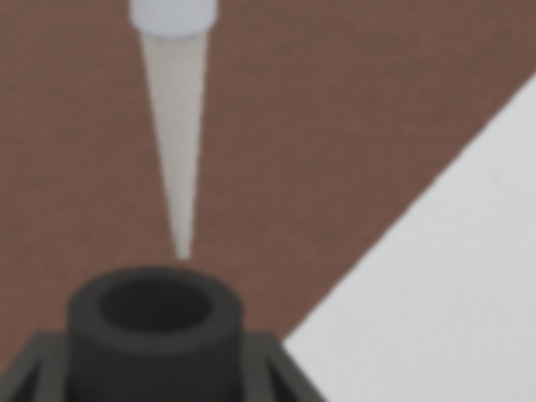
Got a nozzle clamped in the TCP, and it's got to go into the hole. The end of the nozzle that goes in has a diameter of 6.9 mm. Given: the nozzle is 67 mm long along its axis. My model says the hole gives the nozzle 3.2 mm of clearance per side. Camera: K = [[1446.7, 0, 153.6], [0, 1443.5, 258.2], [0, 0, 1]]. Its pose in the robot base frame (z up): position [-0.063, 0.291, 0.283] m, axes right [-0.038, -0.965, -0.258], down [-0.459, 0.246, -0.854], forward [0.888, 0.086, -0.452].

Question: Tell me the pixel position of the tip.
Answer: (182,255)

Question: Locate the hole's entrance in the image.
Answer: (155,305)

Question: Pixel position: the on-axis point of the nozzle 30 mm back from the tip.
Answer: (173,18)

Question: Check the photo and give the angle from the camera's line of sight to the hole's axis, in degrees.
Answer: 60.9°

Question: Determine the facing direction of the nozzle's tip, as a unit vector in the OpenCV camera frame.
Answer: [0.04, 0.80, 0.59]

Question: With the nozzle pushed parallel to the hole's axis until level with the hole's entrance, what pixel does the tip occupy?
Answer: (181,299)

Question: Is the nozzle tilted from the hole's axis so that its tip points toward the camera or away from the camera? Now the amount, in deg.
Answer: away, 9.3°

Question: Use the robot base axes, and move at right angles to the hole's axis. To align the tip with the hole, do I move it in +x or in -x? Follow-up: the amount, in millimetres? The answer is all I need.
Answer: -x, 1.2 mm

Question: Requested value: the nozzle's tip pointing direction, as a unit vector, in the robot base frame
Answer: [0.16, 0.21, -0.97]

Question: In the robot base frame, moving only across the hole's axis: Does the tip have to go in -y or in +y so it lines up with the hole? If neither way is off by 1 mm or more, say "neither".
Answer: +y

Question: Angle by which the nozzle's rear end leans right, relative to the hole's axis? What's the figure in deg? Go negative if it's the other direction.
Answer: -2.7

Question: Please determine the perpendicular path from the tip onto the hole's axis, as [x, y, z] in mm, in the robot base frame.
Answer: [-1.2, 3.0, 0.8]
